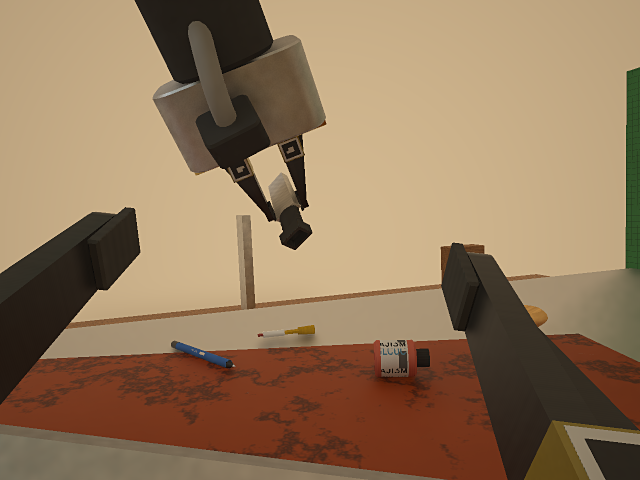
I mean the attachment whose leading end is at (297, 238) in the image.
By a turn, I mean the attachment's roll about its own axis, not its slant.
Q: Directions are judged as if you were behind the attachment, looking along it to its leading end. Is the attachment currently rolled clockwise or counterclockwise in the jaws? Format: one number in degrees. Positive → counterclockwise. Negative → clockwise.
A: -32
